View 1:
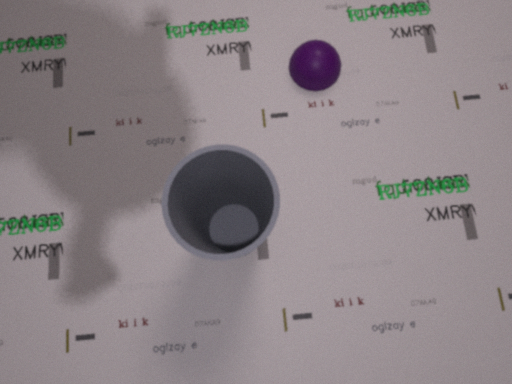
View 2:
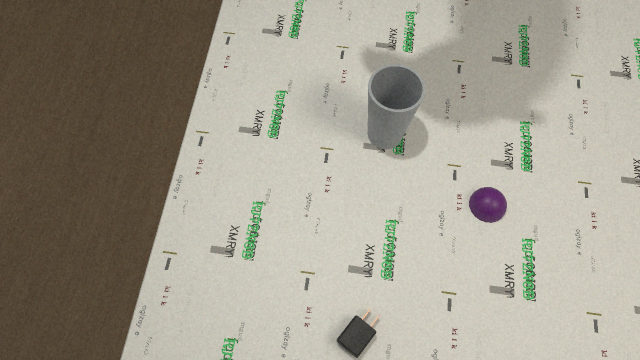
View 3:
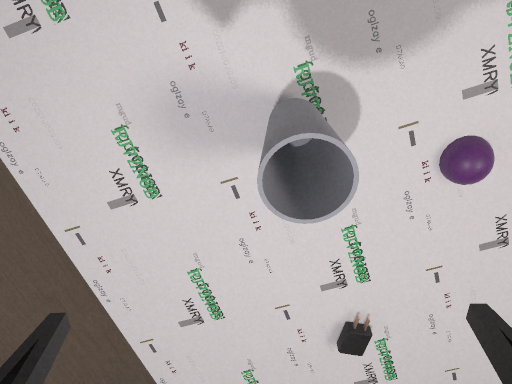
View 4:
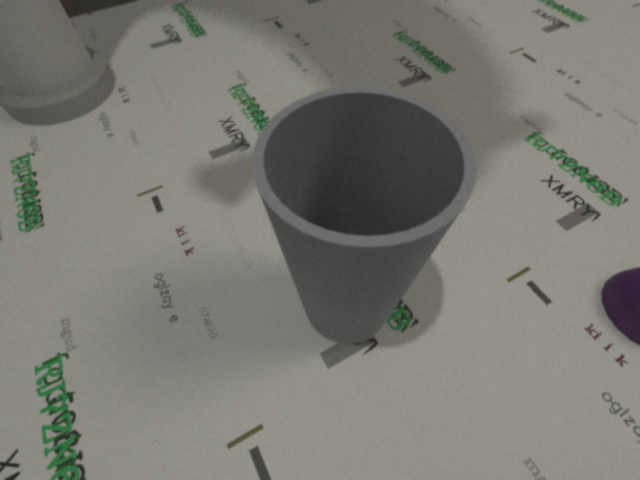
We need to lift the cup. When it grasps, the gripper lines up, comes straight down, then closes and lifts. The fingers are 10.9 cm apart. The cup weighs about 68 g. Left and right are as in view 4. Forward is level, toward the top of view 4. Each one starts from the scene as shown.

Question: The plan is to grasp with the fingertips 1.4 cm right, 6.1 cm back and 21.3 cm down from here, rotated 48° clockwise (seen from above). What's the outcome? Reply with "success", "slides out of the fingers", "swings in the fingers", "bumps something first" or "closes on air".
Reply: slides out of the fingers

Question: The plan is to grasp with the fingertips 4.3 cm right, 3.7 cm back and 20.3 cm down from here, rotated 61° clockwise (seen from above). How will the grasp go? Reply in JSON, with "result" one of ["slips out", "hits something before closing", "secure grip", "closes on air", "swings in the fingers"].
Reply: {"result": "secure grip"}

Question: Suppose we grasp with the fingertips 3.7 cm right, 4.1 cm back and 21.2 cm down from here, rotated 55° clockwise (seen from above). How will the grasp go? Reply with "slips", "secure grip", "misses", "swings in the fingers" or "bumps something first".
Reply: secure grip

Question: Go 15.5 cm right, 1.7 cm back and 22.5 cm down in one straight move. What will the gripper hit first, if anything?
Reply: The cup

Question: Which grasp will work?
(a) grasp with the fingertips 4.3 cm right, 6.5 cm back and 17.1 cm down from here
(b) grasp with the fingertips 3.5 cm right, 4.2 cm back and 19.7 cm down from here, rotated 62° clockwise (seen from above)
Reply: (b)

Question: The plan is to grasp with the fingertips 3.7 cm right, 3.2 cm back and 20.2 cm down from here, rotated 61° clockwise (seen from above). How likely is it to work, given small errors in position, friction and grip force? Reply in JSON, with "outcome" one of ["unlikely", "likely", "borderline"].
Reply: {"outcome": "likely"}

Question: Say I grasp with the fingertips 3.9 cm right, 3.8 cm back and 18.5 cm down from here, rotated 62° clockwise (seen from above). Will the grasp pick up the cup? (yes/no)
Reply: yes

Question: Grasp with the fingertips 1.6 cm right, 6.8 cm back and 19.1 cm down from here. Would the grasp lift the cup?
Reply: No.

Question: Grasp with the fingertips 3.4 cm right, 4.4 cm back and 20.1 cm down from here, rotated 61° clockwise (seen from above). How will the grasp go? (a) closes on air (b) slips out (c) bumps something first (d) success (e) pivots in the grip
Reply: d

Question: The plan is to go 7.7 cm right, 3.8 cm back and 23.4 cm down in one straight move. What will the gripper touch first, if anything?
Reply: The cup
